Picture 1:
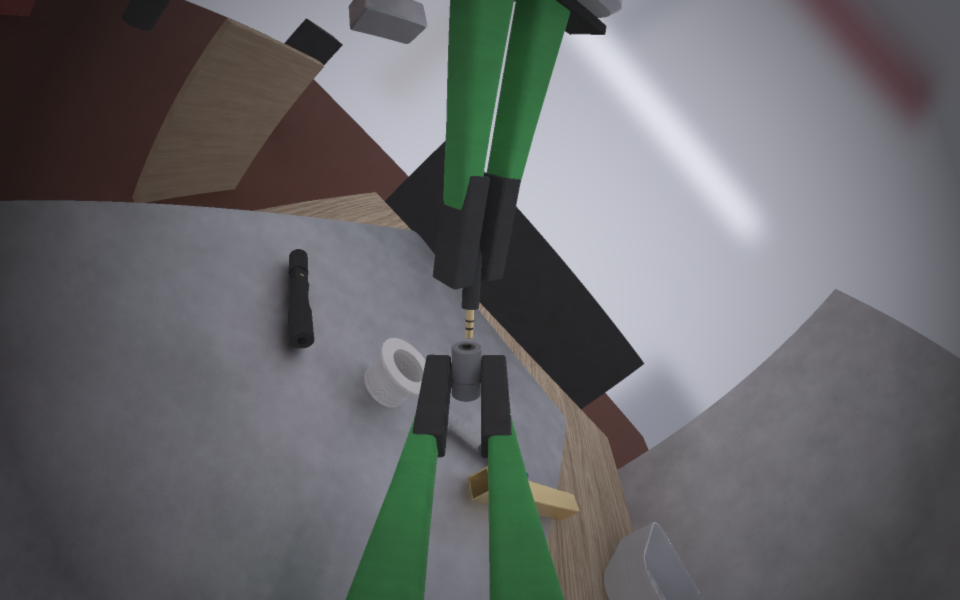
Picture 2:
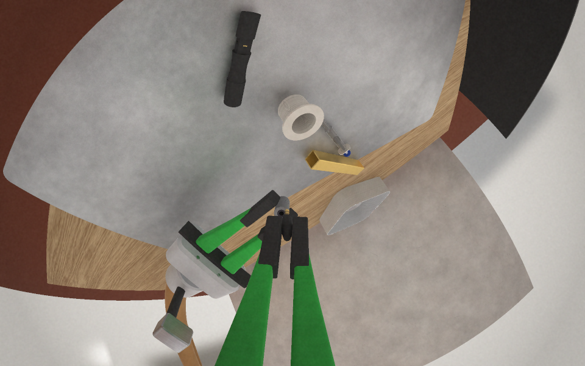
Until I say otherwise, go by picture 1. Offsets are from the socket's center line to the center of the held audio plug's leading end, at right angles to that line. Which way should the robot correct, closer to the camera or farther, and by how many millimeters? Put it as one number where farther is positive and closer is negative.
-6.0 mm
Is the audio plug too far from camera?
Yes
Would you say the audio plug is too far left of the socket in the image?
No
